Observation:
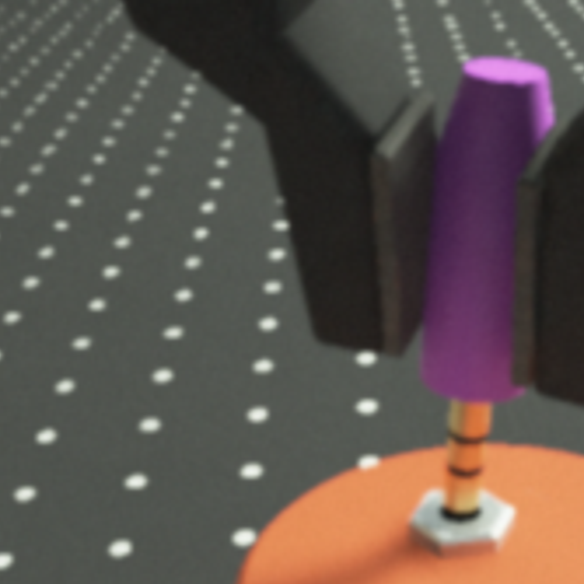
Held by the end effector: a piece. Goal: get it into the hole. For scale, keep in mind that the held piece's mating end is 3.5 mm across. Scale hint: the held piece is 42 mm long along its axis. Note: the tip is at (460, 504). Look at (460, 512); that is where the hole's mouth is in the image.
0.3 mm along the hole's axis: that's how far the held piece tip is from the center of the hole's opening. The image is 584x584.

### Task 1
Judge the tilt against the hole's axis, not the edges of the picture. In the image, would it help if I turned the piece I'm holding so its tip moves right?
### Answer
Yes

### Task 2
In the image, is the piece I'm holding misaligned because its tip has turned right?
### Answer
No

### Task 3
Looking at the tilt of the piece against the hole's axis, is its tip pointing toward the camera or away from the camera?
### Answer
Away

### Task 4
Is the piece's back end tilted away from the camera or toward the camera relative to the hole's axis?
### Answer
Toward

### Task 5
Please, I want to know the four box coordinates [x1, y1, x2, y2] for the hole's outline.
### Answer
[438, 500, 482, 524]

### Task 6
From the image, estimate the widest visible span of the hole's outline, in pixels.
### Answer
44 px

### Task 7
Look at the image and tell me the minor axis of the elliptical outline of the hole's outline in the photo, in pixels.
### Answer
24 px

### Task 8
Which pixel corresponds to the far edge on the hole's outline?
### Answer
(460, 500)

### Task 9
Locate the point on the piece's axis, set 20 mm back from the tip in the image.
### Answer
(480, 315)

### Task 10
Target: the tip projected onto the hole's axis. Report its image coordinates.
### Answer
(460, 509)

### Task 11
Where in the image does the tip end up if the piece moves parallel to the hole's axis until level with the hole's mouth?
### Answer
(460, 507)
